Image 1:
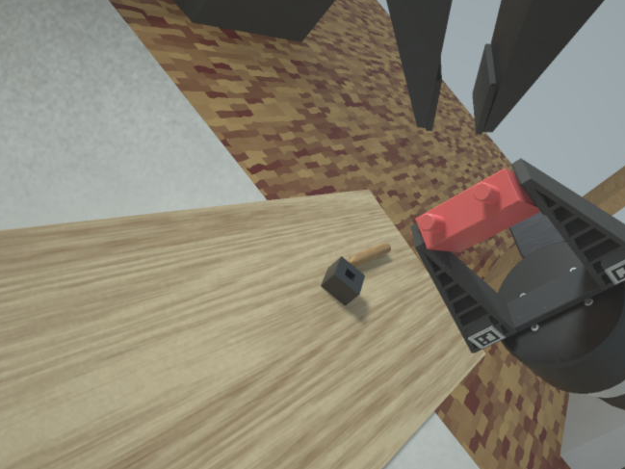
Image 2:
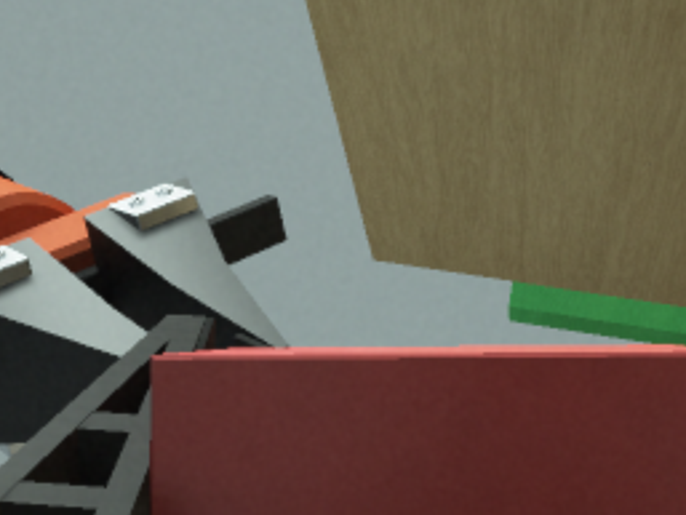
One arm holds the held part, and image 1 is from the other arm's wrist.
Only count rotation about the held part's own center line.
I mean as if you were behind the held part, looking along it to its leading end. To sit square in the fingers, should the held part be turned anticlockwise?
No
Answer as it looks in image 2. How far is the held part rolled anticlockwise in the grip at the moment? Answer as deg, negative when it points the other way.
+4
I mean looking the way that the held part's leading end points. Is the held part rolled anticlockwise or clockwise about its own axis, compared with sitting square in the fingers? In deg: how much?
4 degrees anticlockwise
